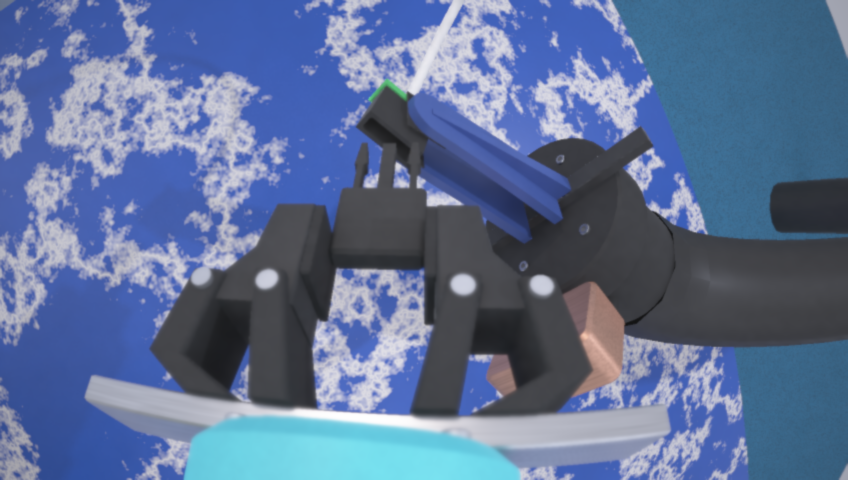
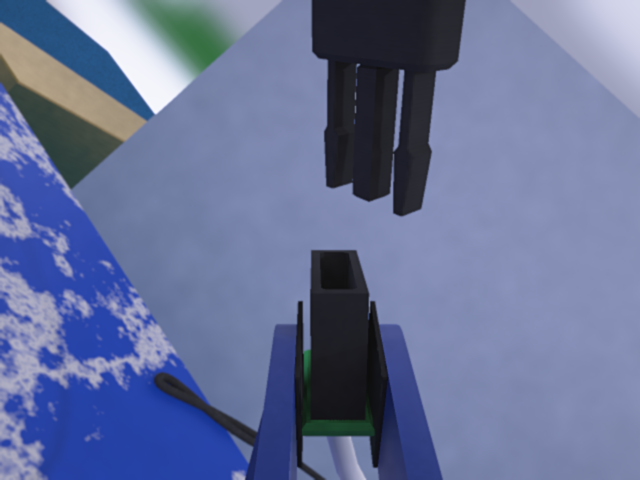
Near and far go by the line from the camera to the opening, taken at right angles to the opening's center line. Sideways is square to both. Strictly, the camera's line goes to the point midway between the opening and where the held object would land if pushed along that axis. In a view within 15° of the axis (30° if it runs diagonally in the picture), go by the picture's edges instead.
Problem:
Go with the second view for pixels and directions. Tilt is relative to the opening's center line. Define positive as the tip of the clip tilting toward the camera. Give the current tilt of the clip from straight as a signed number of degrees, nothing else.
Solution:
-12
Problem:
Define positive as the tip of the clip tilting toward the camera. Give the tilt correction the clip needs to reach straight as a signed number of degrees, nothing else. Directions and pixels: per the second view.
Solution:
12
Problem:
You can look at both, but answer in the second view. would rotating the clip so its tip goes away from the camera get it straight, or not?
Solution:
no
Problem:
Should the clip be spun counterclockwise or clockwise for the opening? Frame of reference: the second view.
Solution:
Clockwise
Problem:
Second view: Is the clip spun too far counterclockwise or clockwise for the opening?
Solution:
Counterclockwise
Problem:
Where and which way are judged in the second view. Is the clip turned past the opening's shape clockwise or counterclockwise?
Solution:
counterclockwise
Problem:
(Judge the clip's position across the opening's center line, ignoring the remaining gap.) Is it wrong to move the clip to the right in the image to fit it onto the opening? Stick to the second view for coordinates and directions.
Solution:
Yes
